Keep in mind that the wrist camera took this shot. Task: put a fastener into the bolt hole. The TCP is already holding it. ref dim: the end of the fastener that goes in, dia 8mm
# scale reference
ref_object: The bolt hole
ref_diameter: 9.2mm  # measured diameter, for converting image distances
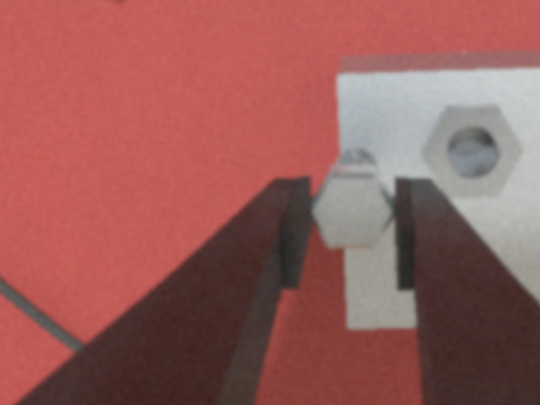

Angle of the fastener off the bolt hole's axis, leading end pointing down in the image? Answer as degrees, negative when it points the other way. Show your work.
Leading end at [356, 168]
30 mm back along its center line: [352, 208]
If it were straight, that would be at [352, 208]
The difference has a component of 0.0 px up in the image
At about 6.06 px/mm, that's 0.0 / 6.06 = 0.0 mm
Its back end leans asin(0.0 / 30) = 0° that way
Answer: 0

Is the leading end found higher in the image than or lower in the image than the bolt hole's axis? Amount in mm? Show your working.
Leading end at [356, 168], bolt hole at [473, 152]
Gap along the axis ≈ 0.2 mm
Pushed straight in, it lands at [356, 167]
Its miss has a component of 17.1 px down in the image
Scale that way ≈ 5.28 px/mm
Offset = 17.1 / 5.28 = 3.2 mm
Answer: lower, 3.2 mm

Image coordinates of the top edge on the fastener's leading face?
[356, 147]

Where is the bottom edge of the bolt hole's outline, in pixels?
[472, 176]

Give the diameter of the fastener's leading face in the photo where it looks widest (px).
41 px

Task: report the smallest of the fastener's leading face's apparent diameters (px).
40 px

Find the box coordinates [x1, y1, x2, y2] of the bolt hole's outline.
[448, 128, 497, 176]

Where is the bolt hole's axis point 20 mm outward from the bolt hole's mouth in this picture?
[482, 176]

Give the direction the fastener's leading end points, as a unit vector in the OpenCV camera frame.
[0.05, -0.24, 0.97]
